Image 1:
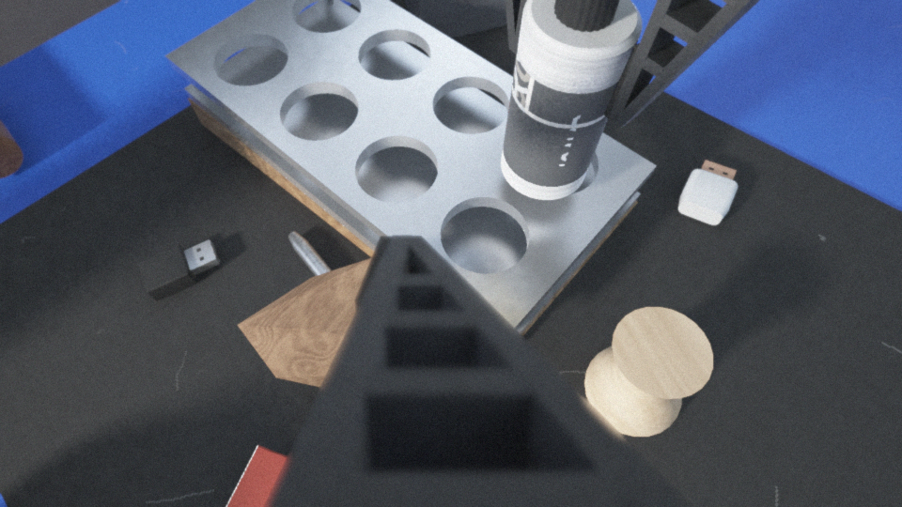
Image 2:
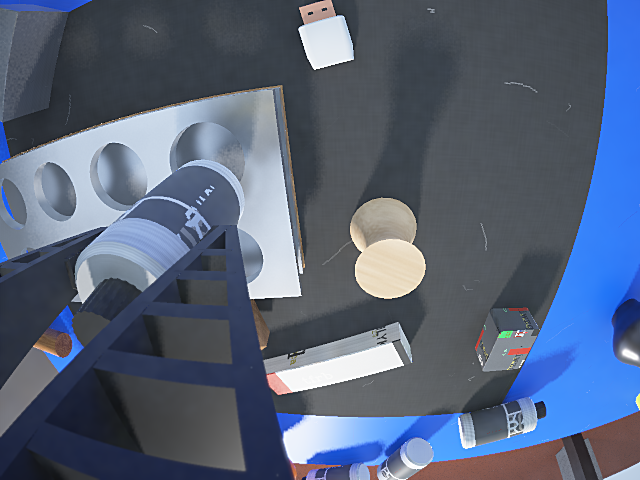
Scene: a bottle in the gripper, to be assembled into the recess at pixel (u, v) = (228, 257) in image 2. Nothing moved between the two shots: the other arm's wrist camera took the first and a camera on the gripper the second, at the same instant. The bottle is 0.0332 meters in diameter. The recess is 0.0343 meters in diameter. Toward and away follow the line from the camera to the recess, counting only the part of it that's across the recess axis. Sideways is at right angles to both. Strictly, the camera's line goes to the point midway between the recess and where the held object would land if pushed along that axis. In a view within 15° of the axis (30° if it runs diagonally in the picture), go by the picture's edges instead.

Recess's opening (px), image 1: [484, 233]
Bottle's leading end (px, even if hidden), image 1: [542, 167]
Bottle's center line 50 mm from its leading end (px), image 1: [569, 67]
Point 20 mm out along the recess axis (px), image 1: [488, 205]
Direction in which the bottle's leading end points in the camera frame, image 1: [-0.01, 0.46, 0.89]
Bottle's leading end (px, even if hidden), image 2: [206, 197]
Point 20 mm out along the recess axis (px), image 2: [217, 282]
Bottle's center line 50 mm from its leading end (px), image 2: [155, 262]
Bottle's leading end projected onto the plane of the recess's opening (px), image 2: [212, 190]
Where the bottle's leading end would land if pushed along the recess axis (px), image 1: [539, 180]
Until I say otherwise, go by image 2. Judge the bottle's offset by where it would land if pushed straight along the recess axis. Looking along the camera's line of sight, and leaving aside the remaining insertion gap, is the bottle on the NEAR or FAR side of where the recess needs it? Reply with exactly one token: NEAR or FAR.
NEAR
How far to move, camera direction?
26.2 mm away from the camera.
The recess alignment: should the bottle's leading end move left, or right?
Right
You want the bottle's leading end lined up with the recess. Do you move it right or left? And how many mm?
Right, 22.0 mm
